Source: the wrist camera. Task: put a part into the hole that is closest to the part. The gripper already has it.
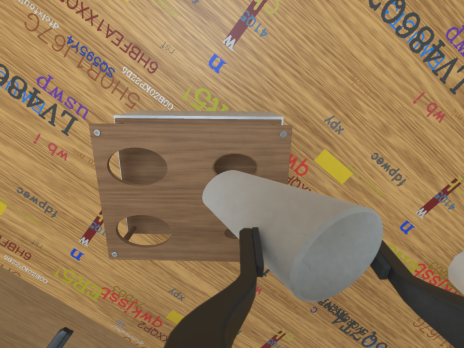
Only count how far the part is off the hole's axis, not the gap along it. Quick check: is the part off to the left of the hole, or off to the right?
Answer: It's off to the left.
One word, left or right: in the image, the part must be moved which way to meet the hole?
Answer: right
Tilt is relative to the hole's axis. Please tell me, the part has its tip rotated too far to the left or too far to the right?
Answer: Too far to the left.
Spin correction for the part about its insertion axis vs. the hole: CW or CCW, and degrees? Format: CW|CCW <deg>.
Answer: CW 31
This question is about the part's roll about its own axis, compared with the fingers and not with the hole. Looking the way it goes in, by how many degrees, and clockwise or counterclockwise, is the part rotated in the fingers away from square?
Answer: It's rotated 33° counterclockwise away from square.
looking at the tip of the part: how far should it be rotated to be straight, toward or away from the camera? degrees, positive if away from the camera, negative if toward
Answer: -12°
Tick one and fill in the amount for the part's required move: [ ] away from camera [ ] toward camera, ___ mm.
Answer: Toward camera, 4.9 mm
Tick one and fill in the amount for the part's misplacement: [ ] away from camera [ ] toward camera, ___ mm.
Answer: Away from camera, 4.9 mm
